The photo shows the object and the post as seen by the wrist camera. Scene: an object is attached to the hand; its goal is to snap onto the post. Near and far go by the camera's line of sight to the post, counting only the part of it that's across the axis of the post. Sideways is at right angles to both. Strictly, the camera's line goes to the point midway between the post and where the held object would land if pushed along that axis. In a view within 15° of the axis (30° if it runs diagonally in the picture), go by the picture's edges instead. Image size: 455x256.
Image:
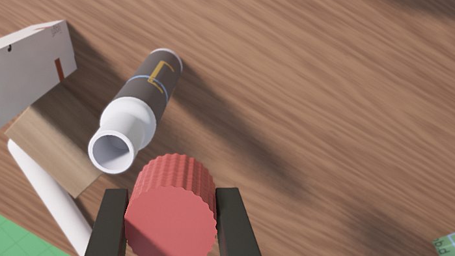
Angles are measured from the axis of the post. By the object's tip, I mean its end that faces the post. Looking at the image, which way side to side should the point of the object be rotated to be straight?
Right

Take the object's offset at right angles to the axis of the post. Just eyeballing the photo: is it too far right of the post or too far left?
It's too far right.

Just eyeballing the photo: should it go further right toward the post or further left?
It should go further left.

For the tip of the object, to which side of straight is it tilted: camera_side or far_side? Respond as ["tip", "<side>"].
["tip", "far_side"]
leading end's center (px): (175, 191)
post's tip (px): (111, 152)
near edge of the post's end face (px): (118, 132)
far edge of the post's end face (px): (103, 171)
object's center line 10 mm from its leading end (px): (172, 210)
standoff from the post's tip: 10.5 mm
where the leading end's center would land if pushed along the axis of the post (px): (180, 171)
